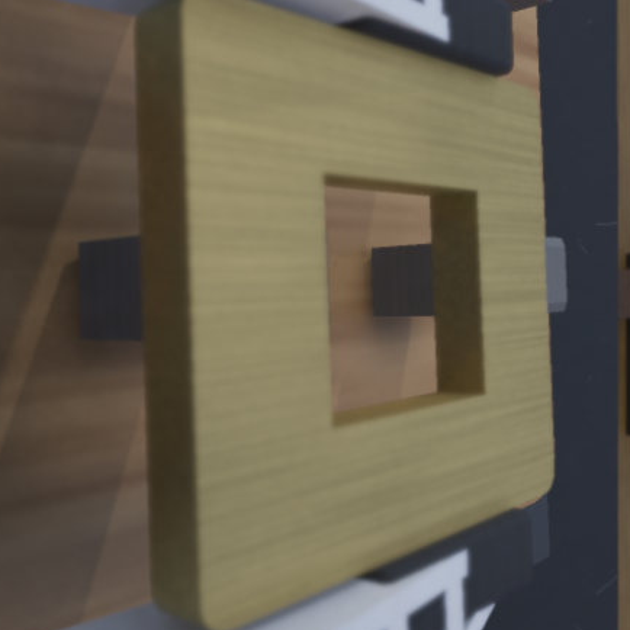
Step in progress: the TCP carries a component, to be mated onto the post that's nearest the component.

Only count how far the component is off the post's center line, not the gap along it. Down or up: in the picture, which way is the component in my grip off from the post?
down
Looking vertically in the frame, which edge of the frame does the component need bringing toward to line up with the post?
The top edge
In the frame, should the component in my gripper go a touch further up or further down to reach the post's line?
up
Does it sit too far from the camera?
Yes.
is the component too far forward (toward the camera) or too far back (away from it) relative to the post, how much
too far back, 2.0 mm
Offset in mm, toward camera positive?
-2.0 mm
